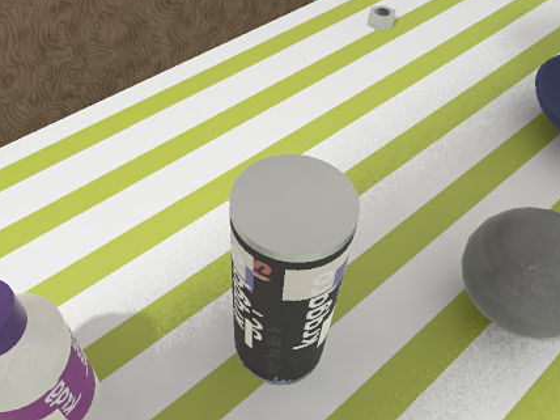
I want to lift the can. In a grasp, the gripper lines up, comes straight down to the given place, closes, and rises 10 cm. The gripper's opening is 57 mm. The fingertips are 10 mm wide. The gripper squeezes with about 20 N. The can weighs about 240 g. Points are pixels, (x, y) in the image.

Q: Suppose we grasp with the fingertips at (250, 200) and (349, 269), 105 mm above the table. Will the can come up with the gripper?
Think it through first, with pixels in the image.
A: Way in: clear.
The fingers overlap it by 29 mm from their tips.
Width at the pads: 52 mm
Once gripped, the pads press on it head-on.
Weight: about 240 g
Center of mass: (284, 283), 6 mm horizontally from the middle of where it's gripped
The pads can hold that.
Answer: Yes
